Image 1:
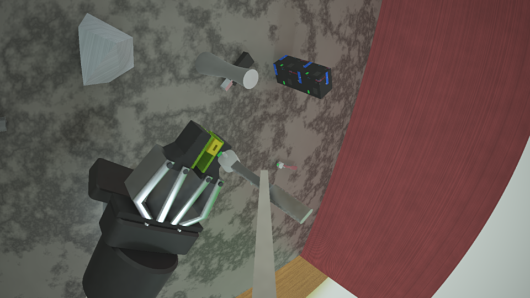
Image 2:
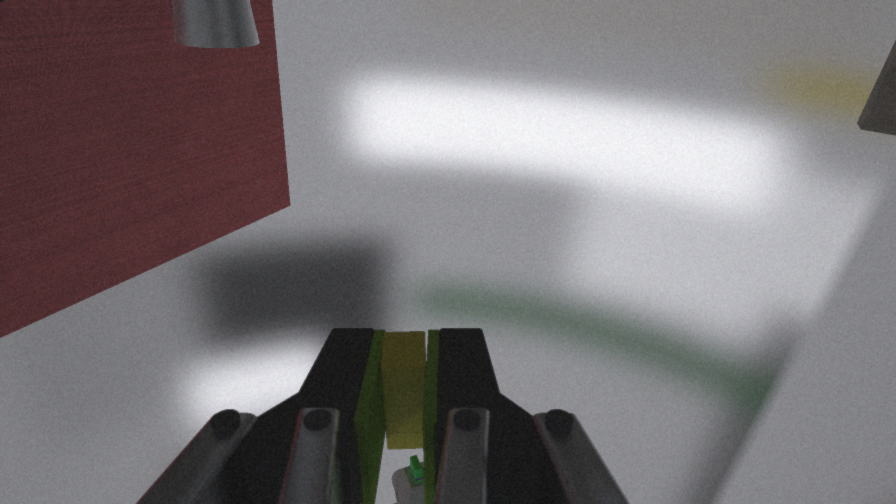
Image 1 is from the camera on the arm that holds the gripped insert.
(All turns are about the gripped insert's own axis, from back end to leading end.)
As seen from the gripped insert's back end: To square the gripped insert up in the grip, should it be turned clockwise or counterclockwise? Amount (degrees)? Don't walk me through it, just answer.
25° clockwise
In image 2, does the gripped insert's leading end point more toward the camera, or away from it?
Toward
